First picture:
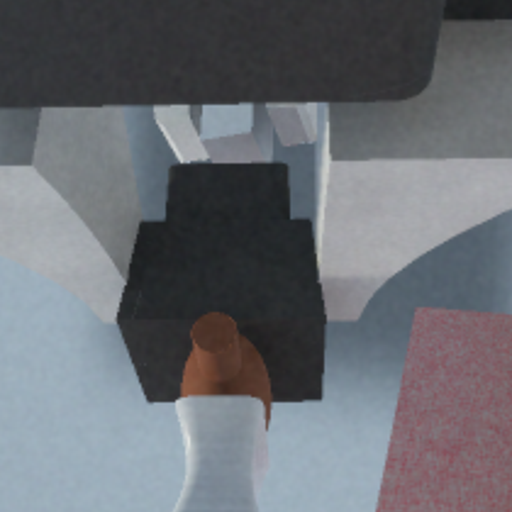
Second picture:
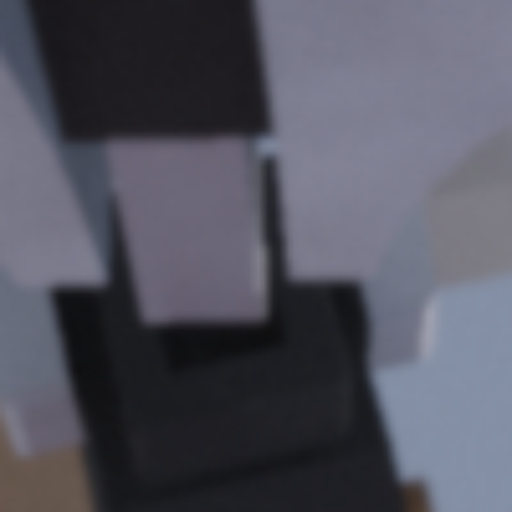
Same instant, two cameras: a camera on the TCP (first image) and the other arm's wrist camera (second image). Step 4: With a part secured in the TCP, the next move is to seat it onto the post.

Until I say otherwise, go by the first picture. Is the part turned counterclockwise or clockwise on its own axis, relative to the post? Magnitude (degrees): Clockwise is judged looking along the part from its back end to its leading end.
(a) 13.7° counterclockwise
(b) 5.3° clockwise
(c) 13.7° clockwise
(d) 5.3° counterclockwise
c
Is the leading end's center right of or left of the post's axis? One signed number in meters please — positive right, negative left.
0.000
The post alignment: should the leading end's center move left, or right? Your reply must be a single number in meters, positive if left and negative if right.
0.000
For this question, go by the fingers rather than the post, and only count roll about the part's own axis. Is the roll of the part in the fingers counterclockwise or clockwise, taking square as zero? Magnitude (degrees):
0.0°
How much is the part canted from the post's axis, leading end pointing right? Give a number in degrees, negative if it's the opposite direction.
-0.6
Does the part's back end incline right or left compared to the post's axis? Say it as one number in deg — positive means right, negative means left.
0.6
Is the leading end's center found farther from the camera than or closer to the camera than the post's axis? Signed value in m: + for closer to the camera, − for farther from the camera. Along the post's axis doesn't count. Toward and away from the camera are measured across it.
0.002
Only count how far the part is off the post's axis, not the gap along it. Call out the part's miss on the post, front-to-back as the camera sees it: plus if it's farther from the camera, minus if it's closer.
-2 mm
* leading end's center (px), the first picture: (233, 203)
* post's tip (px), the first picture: (237, 158)
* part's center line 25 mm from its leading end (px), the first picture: (229, 335)
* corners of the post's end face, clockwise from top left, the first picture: (200, 140), (251, 131), (272, 176), (223, 183)
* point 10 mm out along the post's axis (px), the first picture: (235, 205)
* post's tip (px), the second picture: (204, 246)
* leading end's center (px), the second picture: (210, 285)
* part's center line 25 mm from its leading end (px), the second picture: (224, 401)
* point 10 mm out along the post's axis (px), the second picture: (212, 301)
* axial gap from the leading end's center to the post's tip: 0.011 m
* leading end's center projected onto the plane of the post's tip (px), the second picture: (201, 222)
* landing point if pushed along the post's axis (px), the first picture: (235, 151)
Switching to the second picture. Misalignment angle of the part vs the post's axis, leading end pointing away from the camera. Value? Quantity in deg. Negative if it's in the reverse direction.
-0.4
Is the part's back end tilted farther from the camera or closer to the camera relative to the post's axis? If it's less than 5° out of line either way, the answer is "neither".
neither
